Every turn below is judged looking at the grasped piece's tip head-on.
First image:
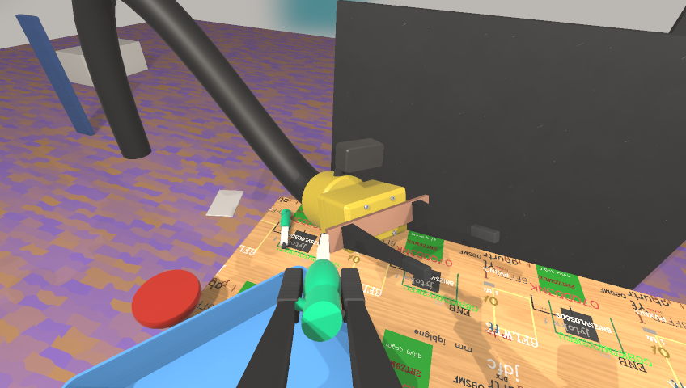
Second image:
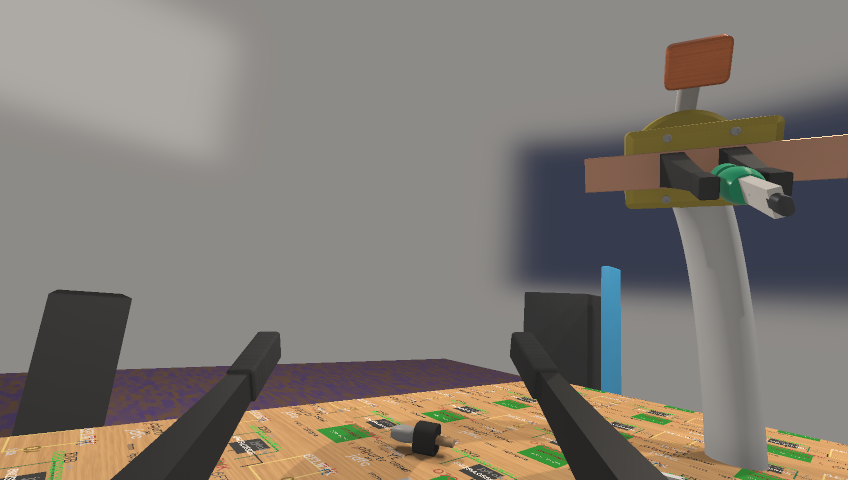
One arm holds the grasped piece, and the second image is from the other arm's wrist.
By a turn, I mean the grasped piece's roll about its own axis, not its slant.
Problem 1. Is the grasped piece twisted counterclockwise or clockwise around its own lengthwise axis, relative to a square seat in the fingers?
Counterclockwise
